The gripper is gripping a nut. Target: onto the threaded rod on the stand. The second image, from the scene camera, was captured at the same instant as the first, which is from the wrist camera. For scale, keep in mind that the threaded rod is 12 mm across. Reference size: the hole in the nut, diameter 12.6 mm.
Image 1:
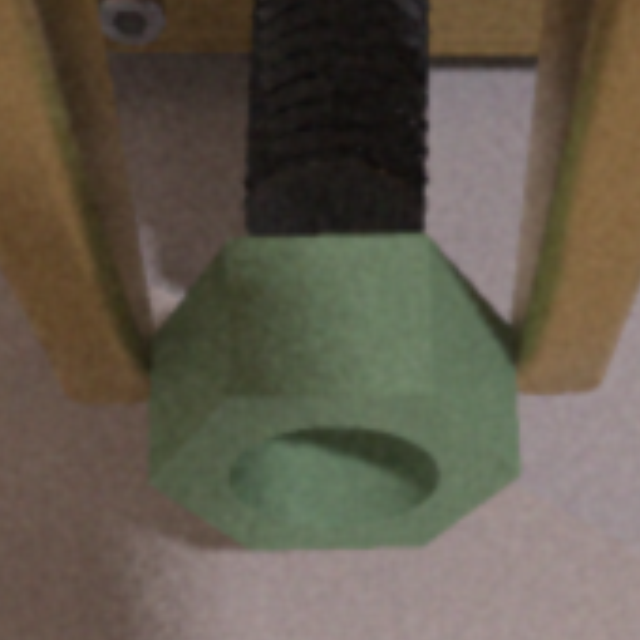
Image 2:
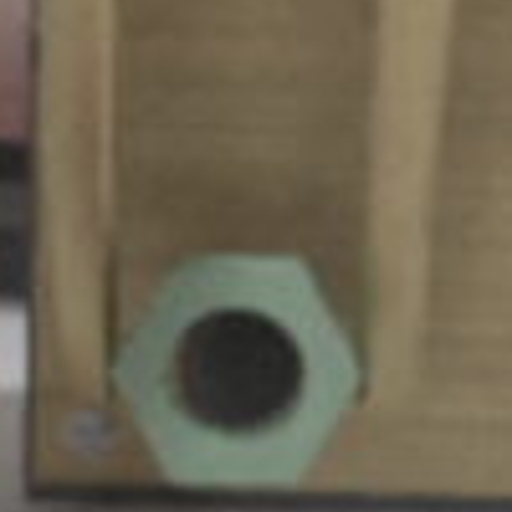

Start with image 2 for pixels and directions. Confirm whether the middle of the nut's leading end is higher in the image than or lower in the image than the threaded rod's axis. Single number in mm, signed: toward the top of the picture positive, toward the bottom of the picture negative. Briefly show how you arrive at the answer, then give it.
Leading end at (235, 361), threaded rod at (238, 368)
Gap along the axis ≈ 8.4 mm
Pushed straight on, it lands at (239, 349)
Its miss has a component of 18.6 px toward the top of the picture
Scale that way ≈ 10.62 px/mm
Offset = 18.6 / 10.62 = 1.8 mm
So: 1.8
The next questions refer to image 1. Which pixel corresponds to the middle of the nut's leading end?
(332, 329)
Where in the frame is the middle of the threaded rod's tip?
(335, 229)
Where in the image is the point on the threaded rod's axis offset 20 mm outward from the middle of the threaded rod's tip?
(327, 514)
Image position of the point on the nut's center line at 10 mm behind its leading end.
(334, 476)
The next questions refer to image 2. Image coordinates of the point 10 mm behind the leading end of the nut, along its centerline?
(235, 376)
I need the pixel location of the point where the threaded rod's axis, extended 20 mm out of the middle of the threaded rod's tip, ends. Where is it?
(229, 398)
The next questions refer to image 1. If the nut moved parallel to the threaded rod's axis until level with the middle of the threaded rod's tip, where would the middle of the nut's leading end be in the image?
(335, 212)
